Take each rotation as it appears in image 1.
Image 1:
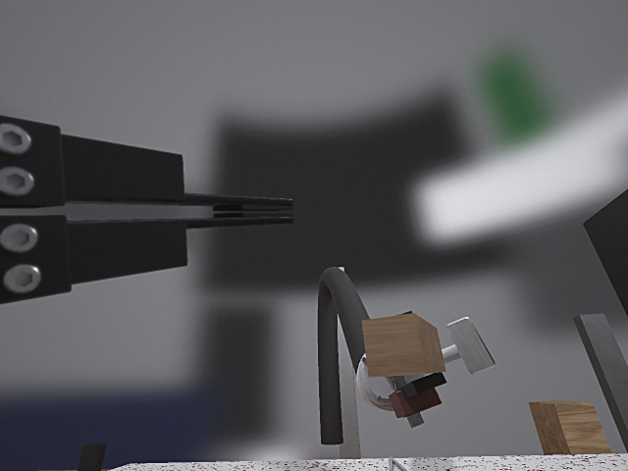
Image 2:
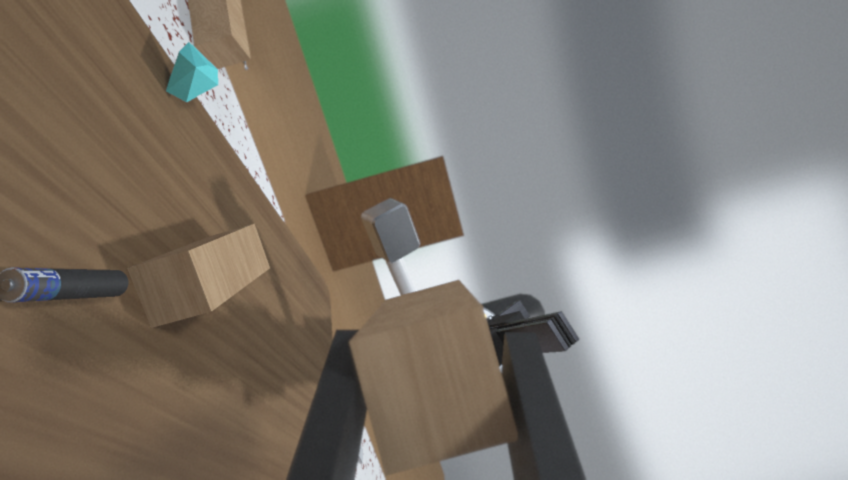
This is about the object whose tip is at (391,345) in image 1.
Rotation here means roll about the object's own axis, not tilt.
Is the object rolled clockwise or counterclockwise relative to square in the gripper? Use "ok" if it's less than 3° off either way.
clockwise

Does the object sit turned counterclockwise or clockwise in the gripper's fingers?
clockwise
